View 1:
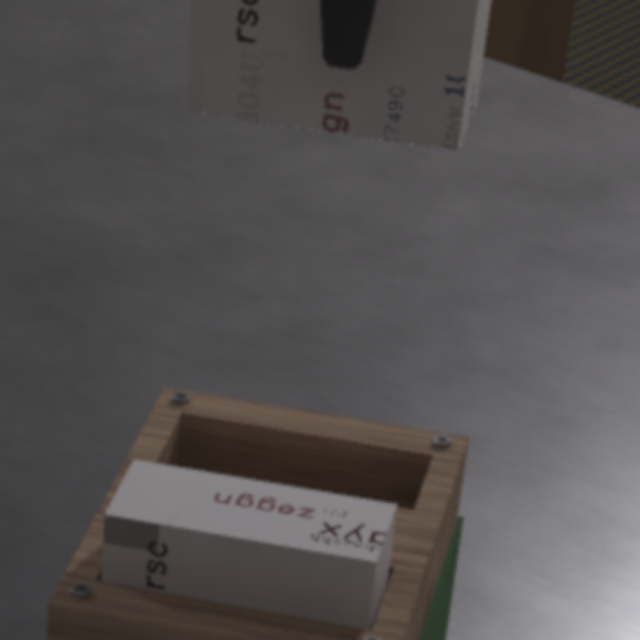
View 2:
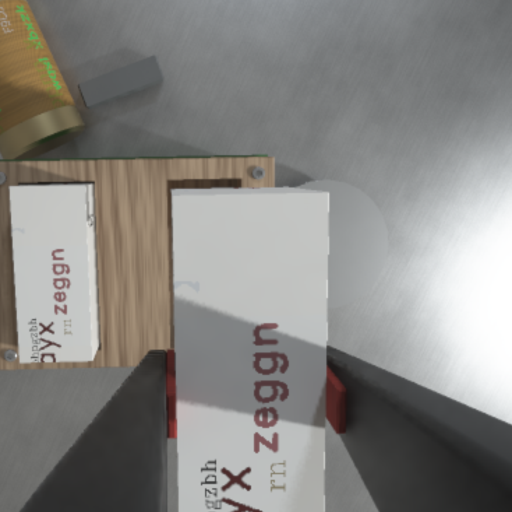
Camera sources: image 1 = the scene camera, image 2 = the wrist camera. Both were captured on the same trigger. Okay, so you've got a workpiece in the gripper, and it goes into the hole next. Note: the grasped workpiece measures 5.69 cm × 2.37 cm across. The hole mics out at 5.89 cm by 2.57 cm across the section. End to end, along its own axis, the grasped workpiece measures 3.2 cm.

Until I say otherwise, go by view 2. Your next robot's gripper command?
It's lined up and straight, so push it straight in.
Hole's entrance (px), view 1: [294, 460]
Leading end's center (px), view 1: [330, 109]
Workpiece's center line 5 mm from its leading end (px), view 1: [333, 86]
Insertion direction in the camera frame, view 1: [-0.02, 0.80, 0.59]
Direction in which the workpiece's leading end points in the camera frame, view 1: [-0.02, 0.80, 0.59]
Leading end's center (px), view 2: [230, 325]
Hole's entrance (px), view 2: [205, 264]
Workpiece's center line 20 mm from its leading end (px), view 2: [241, 353]
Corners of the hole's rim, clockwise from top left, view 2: [166, 179], [242, 178], [243, 346], [170, 348]
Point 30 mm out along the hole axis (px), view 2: [211, 280]
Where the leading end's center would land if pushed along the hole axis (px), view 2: [206, 265]
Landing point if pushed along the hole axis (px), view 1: [295, 459]
